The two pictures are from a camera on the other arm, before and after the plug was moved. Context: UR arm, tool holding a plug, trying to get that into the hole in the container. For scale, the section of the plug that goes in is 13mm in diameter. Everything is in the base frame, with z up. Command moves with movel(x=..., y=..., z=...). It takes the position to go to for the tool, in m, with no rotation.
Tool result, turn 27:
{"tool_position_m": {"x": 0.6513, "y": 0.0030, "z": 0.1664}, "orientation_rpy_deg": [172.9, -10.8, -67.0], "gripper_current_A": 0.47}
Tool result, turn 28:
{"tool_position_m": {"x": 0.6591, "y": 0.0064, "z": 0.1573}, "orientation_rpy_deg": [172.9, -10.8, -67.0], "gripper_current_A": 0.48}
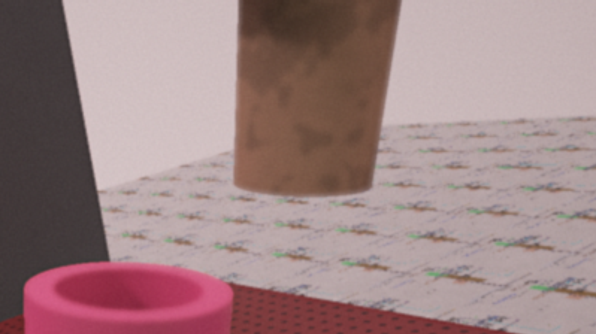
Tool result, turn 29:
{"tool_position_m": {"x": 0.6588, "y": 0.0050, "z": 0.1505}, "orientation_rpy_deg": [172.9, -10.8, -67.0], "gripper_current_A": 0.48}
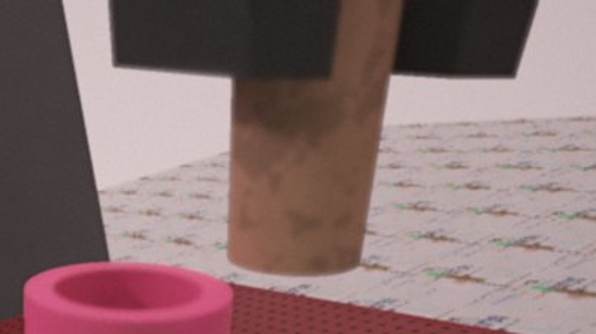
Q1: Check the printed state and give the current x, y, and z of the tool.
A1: {"x": 0.6588, "y": 0.0050, "z": 0.1505}
